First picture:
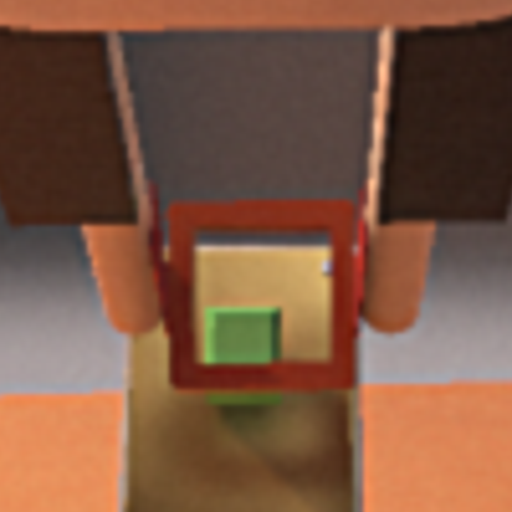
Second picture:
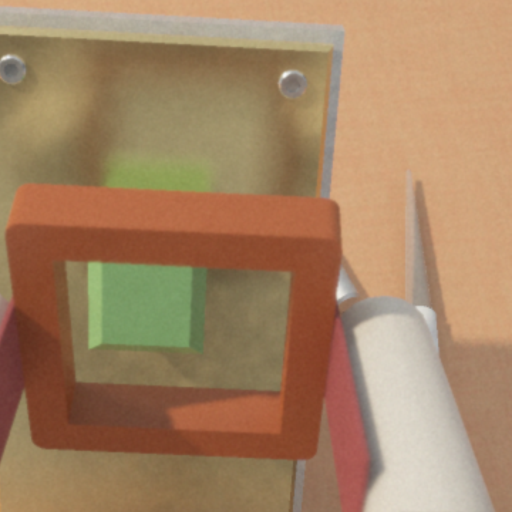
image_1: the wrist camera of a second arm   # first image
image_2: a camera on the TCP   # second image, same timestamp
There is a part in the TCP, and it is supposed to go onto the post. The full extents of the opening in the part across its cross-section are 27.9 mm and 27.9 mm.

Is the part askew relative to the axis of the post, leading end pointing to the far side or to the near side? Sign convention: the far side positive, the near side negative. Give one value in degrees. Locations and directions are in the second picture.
-17
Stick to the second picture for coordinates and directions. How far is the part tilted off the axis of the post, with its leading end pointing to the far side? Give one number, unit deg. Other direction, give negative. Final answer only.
-17
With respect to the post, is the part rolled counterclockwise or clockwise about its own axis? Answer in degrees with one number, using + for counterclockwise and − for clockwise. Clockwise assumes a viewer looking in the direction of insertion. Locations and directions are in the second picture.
1
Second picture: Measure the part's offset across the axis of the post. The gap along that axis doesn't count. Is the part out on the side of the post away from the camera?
No
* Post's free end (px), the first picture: (242, 337)
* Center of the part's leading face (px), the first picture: (263, 299)
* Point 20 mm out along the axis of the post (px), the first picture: (238, 297)
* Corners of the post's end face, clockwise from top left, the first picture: (214, 311), (271, 312), (270, 364), (212, 364)
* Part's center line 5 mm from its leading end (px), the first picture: (262, 295)
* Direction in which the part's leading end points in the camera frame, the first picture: [0.05, 0.05, 1.00]
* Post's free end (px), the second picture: (146, 305)
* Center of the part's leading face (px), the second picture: (178, 310)
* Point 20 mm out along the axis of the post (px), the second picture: (136, 374)
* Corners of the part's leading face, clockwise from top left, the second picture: (14, 181), (341, 197), (314, 418), (41, 406)
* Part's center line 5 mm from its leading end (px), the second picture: (175, 337)
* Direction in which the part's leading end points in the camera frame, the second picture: [0.01, -0.69, 0.72]
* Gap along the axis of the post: 10.1 mm
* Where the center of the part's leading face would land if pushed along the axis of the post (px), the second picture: (181, 279)
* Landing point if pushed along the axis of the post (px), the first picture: (264, 320)
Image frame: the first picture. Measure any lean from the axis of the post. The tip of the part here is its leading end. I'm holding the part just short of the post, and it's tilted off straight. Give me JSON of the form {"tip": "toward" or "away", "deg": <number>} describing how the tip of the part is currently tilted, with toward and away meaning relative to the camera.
{"tip": "away", "deg": 17}
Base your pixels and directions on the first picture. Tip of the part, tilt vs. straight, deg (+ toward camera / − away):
-17°
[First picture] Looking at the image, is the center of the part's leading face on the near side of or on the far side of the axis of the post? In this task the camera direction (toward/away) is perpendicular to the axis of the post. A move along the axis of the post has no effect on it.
Far side
